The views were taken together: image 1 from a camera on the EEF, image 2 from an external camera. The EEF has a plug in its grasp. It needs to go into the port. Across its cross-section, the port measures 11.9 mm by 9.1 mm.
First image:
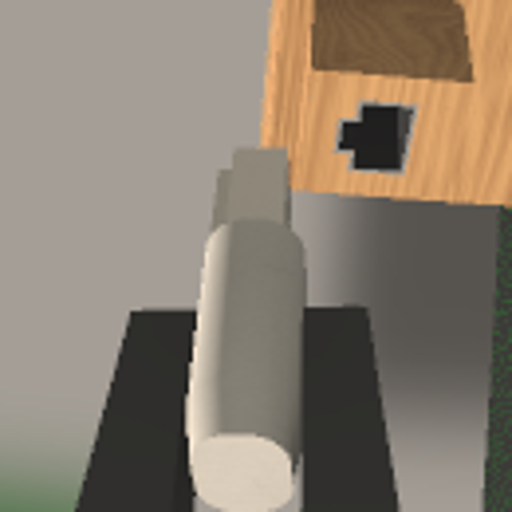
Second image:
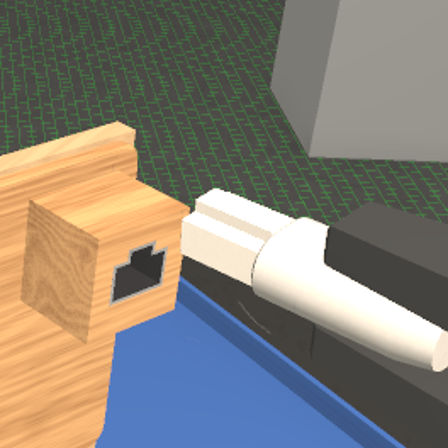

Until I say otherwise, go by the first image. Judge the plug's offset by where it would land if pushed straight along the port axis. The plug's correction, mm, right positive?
15 mm
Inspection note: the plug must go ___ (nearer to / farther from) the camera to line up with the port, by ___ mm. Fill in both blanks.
Farther from, 3 mm
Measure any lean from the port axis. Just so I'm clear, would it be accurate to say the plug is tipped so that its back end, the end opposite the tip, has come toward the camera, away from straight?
Yes
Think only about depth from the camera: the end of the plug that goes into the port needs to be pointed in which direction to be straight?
Toward the camera
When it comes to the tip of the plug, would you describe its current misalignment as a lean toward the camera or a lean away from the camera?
Away
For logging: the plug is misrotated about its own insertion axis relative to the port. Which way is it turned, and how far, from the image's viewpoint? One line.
counterclockwise 7.4 degrees
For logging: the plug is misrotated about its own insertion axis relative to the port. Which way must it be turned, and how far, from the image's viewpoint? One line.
clockwise 7.4 degrees
